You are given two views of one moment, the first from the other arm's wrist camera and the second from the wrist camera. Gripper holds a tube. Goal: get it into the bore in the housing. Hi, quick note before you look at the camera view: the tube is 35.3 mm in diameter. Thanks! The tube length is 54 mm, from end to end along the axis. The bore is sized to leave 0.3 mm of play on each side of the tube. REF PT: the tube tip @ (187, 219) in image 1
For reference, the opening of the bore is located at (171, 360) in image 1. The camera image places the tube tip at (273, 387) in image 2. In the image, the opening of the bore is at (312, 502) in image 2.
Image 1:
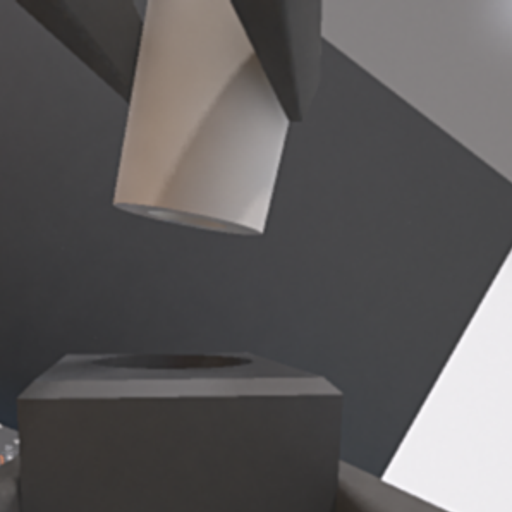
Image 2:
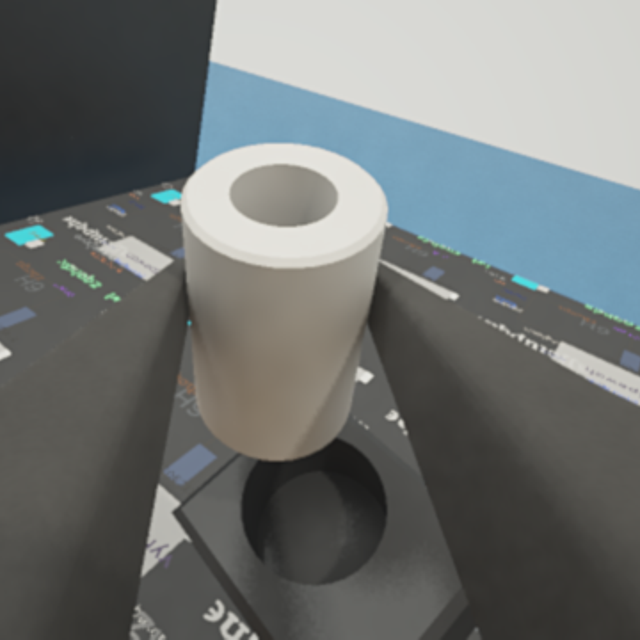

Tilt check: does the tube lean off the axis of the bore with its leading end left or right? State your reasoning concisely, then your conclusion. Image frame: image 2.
Leading end at (273, 387)
50 mm back along its center line: (282, 213)
If it were straight, that would be at (223, 227)
The difference has a component of 61.0 px right
At about 5.72 px/mm, that's 61.0 / 5.72 = 10.7 mm
Its tail end leans asin(10.7 / 50) = 12° that way, so its leading end points left
Final answer: left

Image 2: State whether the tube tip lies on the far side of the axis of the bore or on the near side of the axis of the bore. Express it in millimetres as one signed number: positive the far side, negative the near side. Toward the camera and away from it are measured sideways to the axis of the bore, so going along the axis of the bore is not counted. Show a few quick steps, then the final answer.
Image 2: leading end at (273, 387), bore at (312, 502)
Image 1: leading end at (187, 219), bore at (171, 360)
Let g be the gap along the axis, d the offset away from image 2's camera, and s the offset to the right in image 2
s ≈ -0.9 mm
In image 2 it looks 24.6 mm out along the axis: 0.4 g + 0.92 d + 0.01 s = 24.6
In image 1 it looks 33.0 mm out along the axis: 1.0 g + 0.08 d - 0.03 s = 33.0
Solving: g = 31.9 mm, d = 12.9 mm
Final answer: 12.9
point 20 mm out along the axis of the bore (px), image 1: (171, 268)
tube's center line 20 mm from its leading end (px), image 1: (206, 128)
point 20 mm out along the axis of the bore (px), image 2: (300, 464)
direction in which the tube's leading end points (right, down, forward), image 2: [0.00, 0.80, 0.61]
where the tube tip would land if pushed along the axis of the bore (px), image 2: (293, 455)
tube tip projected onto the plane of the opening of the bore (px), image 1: (186, 356)
